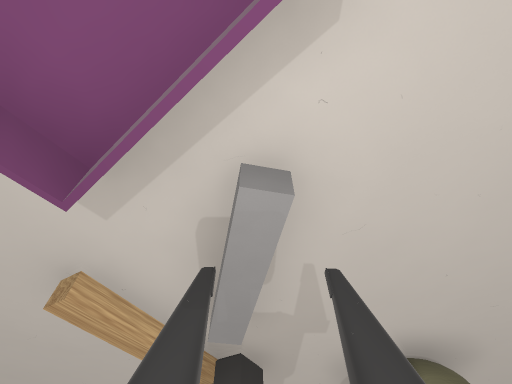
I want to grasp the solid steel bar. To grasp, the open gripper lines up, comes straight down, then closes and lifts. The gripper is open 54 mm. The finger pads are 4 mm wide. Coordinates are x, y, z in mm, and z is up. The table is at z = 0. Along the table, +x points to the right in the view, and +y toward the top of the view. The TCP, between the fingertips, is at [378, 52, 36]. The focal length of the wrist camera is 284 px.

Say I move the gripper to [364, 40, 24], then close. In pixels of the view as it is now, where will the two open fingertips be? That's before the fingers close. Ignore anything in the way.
[195, 263] and [292, 264]

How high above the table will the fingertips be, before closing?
24 mm

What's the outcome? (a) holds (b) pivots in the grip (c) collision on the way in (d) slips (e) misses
e
